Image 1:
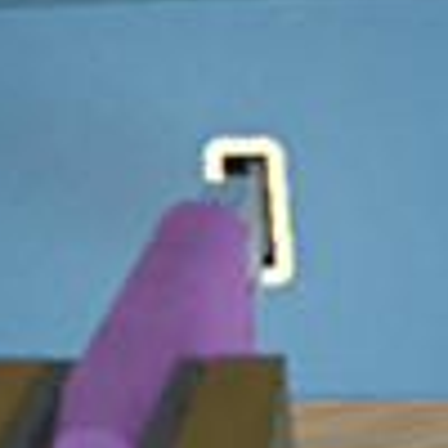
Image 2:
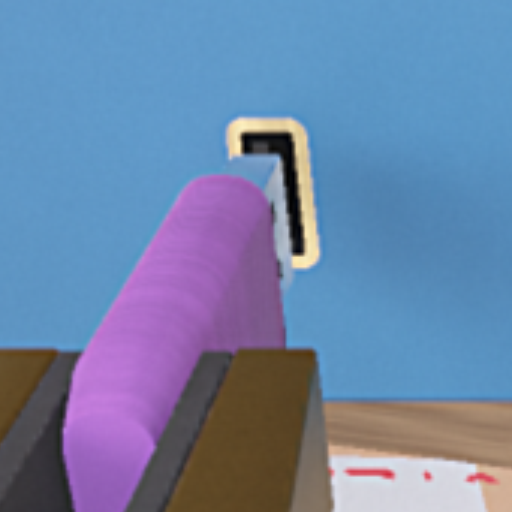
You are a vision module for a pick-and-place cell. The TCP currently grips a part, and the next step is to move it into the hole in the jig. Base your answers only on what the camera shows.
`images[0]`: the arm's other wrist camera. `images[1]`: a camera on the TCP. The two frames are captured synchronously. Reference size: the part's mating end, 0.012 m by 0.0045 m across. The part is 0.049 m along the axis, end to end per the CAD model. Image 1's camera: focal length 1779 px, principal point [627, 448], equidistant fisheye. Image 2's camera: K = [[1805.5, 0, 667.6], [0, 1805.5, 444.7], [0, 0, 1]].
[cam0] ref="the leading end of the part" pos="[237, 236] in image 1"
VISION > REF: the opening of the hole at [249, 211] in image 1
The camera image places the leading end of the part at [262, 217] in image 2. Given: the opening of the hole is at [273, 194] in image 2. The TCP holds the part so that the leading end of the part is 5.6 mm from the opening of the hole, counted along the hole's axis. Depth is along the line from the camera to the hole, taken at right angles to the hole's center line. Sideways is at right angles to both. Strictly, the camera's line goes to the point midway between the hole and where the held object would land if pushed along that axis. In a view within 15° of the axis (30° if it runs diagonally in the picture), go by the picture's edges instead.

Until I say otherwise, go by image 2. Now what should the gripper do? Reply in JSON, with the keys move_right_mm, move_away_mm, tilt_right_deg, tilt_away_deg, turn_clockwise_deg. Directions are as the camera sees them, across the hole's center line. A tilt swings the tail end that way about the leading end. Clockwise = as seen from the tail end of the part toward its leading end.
{"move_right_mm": 0.0, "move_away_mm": 0.2, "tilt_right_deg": 0, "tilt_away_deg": 0, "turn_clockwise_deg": 0}

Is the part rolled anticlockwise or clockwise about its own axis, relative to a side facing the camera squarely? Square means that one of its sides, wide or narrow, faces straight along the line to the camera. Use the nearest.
anticlockwise

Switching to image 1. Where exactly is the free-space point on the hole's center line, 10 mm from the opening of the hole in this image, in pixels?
[228, 254]

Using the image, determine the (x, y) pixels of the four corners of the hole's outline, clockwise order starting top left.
[218, 152], [268, 151], [279, 270], [230, 270]

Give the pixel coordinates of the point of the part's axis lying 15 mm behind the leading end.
[203, 306]

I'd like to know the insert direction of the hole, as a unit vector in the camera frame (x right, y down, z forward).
[0.00, -0.50, 0.86]

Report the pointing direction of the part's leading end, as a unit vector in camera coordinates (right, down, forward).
[0.00, -0.50, 0.86]

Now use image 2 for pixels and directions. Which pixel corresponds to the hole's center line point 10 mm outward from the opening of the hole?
[252, 238]

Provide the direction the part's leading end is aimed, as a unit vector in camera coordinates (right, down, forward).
[0.00, -0.50, 0.86]

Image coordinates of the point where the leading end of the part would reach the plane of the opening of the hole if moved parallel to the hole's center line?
[274, 193]

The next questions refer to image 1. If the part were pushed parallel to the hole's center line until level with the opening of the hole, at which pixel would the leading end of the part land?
[248, 213]

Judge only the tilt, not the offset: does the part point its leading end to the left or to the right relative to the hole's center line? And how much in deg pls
0.0°

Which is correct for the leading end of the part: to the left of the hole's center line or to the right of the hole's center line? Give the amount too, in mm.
0.0 mm

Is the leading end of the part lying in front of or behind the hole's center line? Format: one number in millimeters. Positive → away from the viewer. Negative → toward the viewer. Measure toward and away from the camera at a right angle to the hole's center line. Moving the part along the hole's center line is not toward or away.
+0.2
